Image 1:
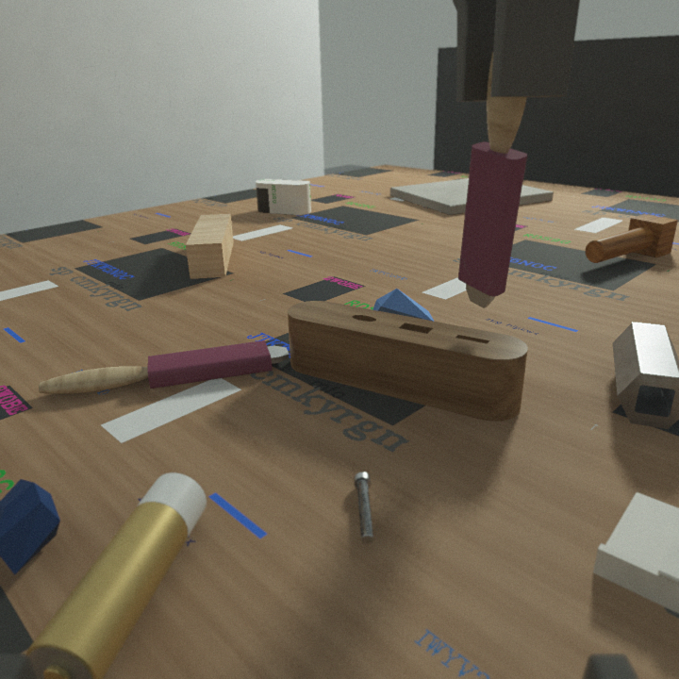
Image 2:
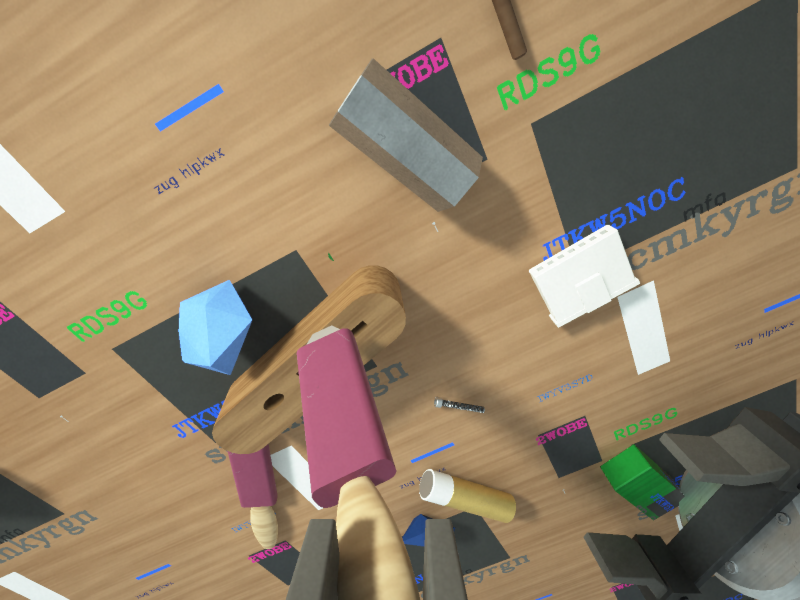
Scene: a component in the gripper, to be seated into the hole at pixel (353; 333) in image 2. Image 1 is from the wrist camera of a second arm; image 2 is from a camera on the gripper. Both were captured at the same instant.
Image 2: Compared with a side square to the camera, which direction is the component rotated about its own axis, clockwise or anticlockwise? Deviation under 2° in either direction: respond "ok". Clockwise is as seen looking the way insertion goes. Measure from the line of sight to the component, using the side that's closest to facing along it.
Anticlockwise

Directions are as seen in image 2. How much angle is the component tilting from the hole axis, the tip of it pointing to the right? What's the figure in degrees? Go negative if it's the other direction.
-11

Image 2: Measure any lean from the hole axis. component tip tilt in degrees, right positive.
-11

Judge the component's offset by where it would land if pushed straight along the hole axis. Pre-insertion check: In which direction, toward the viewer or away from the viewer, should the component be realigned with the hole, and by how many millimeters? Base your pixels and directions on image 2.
Away from the viewer, 5.3 mm

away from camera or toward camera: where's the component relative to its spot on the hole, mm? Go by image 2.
toward camera, 5.3 mm

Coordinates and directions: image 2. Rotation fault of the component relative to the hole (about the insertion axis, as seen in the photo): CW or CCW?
CW

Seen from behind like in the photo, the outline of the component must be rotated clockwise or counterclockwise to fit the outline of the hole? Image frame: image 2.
counterclockwise

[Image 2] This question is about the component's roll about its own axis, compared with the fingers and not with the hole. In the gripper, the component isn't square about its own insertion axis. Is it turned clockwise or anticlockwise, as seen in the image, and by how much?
anticlockwise, 19°

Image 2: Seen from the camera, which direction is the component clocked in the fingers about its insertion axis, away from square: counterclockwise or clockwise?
counterclockwise

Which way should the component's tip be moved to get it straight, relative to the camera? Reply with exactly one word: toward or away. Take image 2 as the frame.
away

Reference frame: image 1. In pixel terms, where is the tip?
[478, 304]

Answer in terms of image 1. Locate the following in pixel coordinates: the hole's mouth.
[472, 339]

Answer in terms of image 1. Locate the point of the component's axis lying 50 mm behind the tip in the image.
[497, 160]

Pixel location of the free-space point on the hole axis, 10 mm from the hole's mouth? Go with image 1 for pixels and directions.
[474, 311]

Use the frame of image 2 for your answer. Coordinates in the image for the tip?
[323, 331]

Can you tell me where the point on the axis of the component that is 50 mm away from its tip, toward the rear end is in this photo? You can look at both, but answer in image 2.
[352, 471]

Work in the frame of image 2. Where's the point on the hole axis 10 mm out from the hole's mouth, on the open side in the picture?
[353, 350]

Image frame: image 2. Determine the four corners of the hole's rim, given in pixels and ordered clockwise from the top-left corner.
[339, 340], [362, 320], [368, 325], [345, 345]

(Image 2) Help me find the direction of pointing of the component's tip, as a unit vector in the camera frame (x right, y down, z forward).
[-0.28, -0.51, 0.81]

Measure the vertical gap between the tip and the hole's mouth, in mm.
8.4 mm

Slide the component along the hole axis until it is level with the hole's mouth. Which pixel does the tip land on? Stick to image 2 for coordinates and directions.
[325, 317]

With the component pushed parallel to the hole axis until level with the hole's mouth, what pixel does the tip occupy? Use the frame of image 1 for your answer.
[476, 326]

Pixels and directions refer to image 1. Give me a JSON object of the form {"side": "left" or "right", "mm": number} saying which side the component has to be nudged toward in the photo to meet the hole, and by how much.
{"side": "left", "mm": 1.1}

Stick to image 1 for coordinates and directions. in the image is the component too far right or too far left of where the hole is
too far right

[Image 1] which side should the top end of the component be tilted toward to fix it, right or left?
left

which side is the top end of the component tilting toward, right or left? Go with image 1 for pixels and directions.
right
